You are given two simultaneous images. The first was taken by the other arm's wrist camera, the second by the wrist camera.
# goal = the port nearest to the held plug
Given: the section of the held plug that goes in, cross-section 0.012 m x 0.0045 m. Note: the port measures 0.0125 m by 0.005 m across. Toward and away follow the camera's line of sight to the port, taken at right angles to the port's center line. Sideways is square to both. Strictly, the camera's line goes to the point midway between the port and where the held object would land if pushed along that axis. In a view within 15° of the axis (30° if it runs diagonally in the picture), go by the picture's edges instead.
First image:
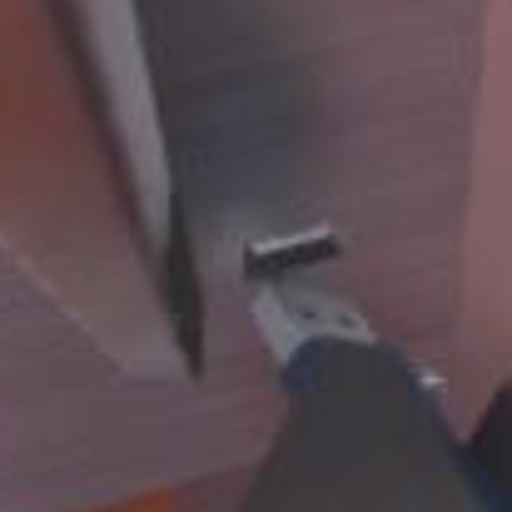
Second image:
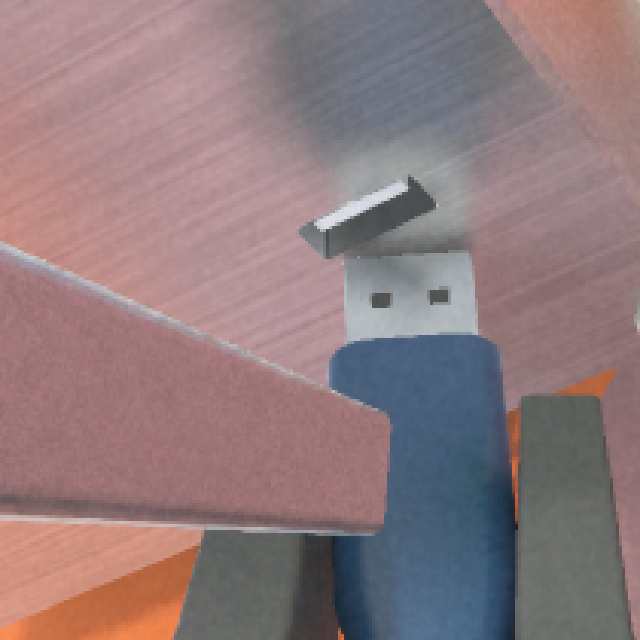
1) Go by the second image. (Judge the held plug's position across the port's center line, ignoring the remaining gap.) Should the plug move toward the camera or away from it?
toward
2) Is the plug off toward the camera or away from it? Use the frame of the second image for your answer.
away
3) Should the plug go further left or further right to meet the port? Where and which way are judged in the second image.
left
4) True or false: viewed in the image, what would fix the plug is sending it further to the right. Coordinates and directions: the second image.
False
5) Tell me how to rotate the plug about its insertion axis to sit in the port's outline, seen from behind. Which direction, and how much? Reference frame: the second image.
Counterclockwise, 29 degrees
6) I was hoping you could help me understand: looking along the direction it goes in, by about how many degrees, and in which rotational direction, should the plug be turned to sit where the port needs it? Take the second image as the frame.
29° counterclockwise
